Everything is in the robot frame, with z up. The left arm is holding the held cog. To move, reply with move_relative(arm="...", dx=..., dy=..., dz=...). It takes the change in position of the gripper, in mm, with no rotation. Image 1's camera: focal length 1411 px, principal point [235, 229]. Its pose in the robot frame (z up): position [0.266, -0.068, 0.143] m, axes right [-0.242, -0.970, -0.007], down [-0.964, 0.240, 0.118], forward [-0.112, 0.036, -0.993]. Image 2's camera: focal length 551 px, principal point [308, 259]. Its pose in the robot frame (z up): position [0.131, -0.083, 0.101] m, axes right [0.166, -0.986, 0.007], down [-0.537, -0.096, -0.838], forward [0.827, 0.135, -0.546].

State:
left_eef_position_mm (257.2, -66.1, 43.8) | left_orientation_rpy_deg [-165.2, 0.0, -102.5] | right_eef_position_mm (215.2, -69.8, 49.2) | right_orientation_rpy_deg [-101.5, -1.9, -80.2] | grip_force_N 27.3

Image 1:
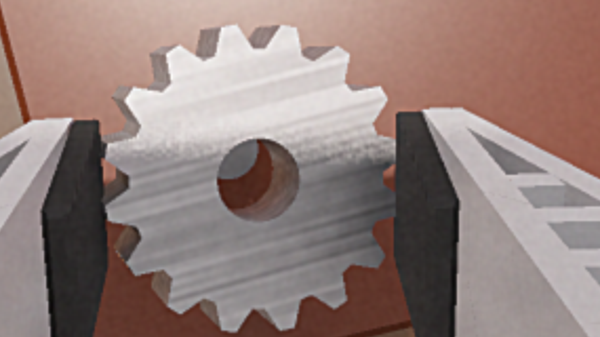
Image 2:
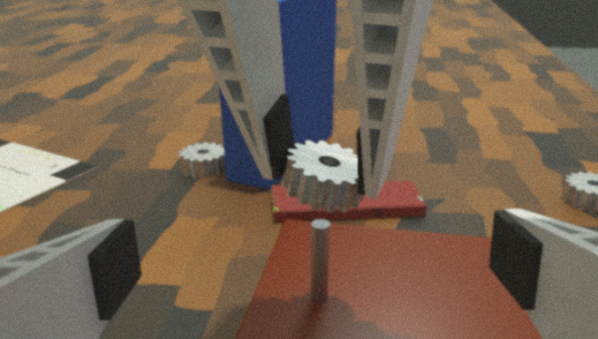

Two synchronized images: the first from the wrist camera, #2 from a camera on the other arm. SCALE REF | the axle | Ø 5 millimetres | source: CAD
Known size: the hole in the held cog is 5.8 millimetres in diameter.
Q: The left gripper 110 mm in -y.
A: move_relative(arm="left", dx=0.0, dy=-110.0, dz=0.0)
